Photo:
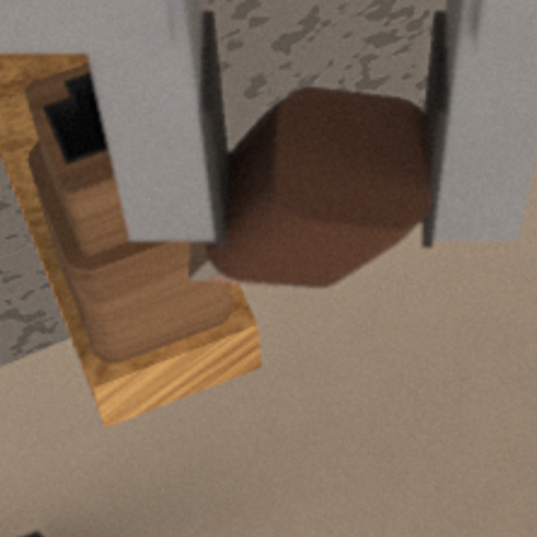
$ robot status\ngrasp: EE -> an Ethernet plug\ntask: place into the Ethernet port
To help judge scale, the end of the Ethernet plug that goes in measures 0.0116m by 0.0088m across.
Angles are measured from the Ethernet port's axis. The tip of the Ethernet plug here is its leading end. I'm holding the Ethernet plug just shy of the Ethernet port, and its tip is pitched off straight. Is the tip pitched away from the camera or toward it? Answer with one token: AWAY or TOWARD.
AWAY

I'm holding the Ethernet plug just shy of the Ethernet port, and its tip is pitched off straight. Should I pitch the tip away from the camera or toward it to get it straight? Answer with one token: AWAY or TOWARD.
TOWARD

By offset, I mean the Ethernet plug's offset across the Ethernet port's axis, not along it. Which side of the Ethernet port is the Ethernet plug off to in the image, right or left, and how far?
Right, 11.9 mm

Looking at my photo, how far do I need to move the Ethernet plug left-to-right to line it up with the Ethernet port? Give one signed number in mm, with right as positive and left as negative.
-11.9 mm

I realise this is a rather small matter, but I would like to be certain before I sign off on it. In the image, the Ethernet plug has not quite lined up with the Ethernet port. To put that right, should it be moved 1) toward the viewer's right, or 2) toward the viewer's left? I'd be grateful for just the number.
2

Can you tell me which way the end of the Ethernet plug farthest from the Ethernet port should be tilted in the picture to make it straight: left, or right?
Left

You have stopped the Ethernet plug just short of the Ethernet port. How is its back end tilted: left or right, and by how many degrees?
Right, 14°

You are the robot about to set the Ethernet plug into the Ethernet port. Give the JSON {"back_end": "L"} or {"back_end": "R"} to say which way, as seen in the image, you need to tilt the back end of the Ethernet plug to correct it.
{"back_end": "L"}

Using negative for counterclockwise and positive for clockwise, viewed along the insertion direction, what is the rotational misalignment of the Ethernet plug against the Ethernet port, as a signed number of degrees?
+23°

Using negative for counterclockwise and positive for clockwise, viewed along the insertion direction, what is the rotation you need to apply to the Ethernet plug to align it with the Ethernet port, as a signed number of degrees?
-23°

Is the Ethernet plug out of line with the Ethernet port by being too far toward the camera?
Yes

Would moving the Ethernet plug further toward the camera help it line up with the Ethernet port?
No
